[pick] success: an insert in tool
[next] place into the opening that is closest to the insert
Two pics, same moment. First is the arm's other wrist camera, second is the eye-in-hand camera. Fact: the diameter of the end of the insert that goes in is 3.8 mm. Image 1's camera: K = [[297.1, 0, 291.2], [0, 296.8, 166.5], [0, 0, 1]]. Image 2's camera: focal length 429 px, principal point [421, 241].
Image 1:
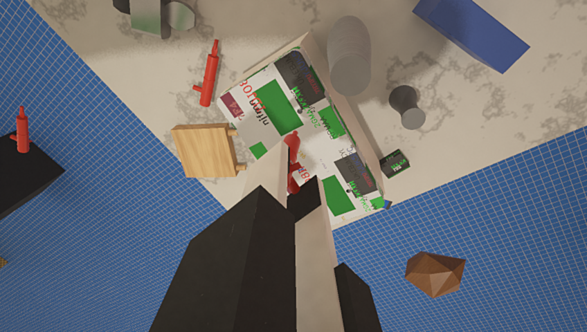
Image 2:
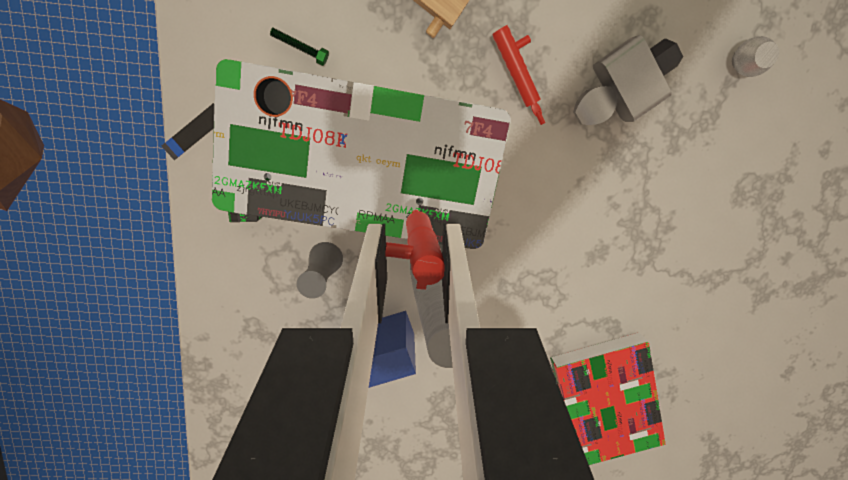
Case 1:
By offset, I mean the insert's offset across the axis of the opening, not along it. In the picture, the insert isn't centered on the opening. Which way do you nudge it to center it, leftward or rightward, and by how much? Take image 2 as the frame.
Rightward, 3 mm
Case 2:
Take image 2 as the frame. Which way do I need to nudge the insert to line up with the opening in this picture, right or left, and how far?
Right, 3 mm
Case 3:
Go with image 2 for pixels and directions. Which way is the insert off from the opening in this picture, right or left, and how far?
Left, 3 mm
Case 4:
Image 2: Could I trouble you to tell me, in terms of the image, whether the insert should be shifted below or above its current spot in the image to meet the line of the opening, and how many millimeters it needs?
Below, 1 mm
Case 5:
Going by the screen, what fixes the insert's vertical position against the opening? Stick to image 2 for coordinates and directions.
Bring it lower
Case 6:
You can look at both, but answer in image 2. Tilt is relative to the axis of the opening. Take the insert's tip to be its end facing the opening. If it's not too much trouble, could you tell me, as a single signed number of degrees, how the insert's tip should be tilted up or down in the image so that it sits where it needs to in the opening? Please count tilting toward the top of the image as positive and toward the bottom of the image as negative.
-3°
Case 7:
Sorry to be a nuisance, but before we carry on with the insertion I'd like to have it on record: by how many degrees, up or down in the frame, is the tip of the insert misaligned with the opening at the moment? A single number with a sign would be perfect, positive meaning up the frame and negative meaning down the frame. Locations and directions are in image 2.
+3°
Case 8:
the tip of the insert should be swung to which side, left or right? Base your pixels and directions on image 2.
right
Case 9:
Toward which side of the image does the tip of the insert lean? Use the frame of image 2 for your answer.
Left
